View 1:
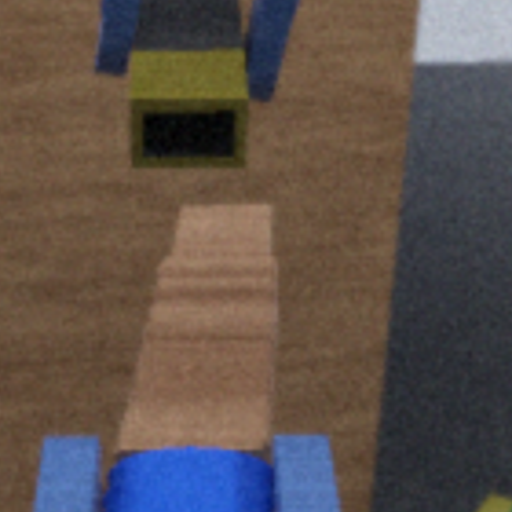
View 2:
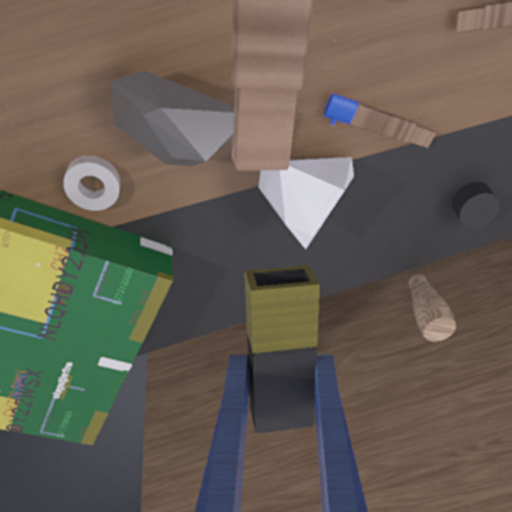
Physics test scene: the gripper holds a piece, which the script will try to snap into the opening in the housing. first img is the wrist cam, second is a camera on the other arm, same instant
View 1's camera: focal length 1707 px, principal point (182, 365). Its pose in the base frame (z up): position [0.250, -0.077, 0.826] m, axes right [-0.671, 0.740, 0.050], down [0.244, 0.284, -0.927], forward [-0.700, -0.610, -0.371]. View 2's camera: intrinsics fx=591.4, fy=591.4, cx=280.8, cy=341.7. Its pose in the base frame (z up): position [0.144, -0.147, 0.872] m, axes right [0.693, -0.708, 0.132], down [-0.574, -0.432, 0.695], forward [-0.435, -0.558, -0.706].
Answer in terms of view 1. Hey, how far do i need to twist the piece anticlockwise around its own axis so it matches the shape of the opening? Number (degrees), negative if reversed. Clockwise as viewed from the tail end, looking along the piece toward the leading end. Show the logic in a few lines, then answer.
Across its leading end, its midline runs from (184, 225) to (270, 224)
Matched to the opening, that would run from (184, 223) to (270, 226)
So it's rolled about 3° anticlockwise
Final answer: -3
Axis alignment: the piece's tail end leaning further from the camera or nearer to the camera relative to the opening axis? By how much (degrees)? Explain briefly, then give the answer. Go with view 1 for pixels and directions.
If it were straight, the piece would be seen about 28° from end-on
It's seen about 23° from end-on
Its tail end leans 28 - 23 = 5° nearer to the camera, so its leading end points further from the camera
Final answer: 5 degrees nearer
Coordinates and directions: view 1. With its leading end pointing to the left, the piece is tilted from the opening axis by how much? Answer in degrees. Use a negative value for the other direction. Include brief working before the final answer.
Leading end at (227, 224)
50 mm back along its center line: (195, 459)
If it were straight, that would be at (242, 503)
The difference has a component of 45.6 px to the left
At about 11.98 px/mm, that's 45.6 / 11.98 = 3.8 mm
Its tail end leans asin(3.8 / 50) = 4° that way, so its leading end points to the right
Final answer: -4
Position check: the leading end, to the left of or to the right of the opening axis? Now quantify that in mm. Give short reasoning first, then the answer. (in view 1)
Leading end at (227, 224), opening at (188, 134)
Gap along the axis ≈ 23.6 mm
Pushed straight in, it lands at (222, 133)
Its miss has a component of 33.3 px to the right
Scale that way ≈ 8.3 px/mm
Offset = 33.3 / 8.3 = 4.0 mm
Final answer: 4.0 mm right
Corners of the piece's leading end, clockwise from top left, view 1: (183, 206), (269, 204), (270, 243), (185, 244)
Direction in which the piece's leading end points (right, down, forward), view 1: [0.08, -0.46, 0.88]
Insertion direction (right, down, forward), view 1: [0.00, -0.54, 0.84]
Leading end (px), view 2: (260, 165)
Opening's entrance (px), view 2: (281, 277)
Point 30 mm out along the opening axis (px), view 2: (281, 128)
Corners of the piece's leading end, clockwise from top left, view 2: (233, 160), (281, 160), (287, 170), (237, 170)
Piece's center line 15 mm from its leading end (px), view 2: (266, 79)
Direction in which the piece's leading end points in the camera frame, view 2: [-0.09, 0.79, 0.61]
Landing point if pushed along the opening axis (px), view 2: (262, 279)
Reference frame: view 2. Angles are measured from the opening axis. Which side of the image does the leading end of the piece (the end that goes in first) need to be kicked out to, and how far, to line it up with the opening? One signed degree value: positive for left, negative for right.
-5°
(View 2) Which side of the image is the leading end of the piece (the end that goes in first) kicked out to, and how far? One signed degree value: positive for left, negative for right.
5°
